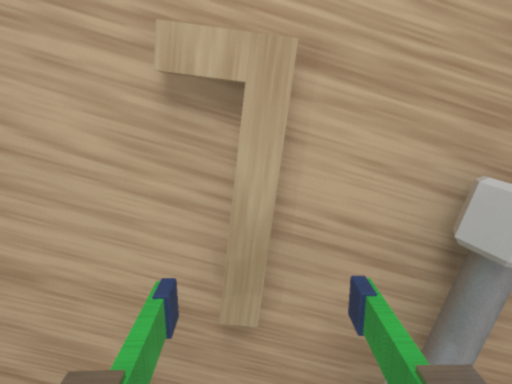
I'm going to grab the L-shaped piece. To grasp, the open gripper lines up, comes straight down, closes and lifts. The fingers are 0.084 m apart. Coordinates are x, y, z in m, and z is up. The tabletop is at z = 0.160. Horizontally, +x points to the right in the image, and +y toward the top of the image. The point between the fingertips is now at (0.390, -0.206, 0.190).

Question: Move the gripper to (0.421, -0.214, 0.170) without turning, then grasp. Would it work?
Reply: No
